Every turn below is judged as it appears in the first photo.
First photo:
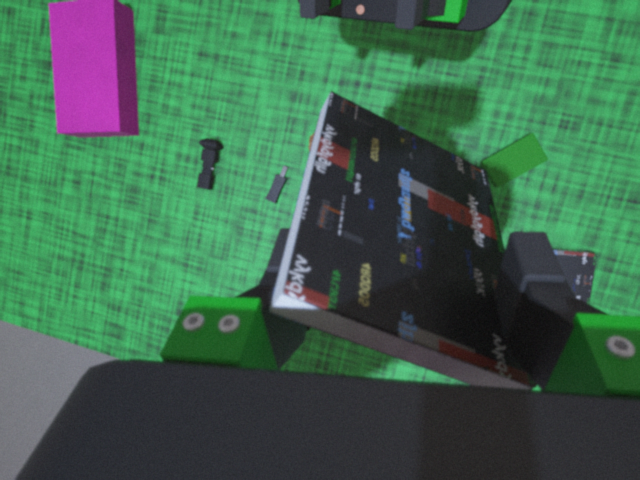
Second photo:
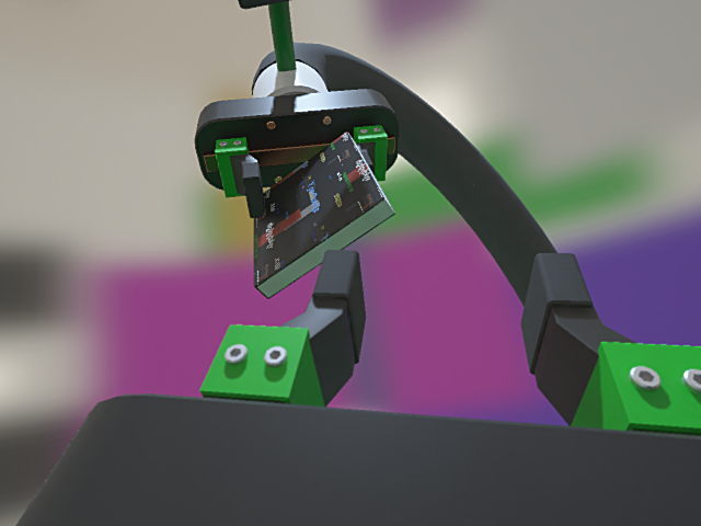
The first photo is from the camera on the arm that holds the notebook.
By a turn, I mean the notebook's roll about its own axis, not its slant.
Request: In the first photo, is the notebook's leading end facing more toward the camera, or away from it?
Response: away
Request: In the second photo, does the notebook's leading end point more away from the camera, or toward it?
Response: toward
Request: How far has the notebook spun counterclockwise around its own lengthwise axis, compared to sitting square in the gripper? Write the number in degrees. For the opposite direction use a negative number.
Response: -32
